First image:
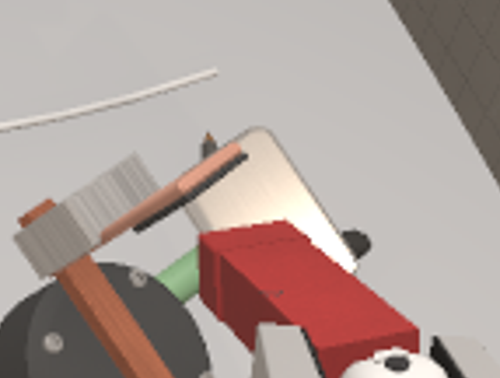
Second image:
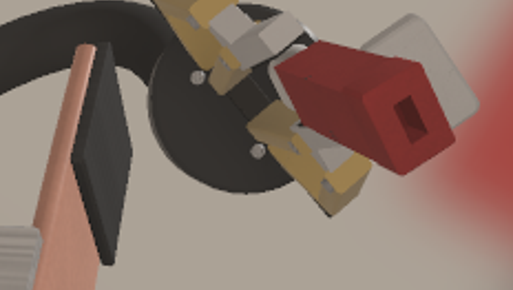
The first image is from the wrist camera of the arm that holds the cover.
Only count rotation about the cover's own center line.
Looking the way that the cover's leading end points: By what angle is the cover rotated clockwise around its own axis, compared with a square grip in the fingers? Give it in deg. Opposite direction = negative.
-9.6

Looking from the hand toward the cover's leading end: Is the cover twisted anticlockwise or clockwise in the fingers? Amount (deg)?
anticlockwise, 9.6°
